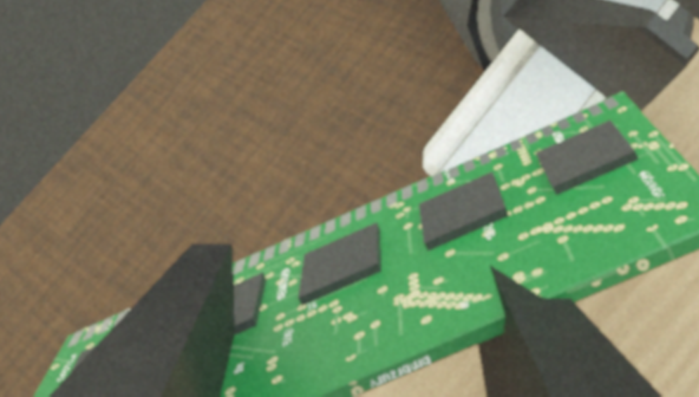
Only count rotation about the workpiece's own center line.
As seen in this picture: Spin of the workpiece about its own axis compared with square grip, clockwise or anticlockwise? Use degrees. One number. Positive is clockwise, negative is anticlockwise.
-24.9

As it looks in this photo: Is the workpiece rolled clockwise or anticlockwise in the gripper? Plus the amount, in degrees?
24.9° anticlockwise

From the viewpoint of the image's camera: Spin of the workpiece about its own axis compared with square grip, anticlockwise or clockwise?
anticlockwise

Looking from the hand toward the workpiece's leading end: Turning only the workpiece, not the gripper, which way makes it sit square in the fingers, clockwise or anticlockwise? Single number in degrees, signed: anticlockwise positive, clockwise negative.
-24.9
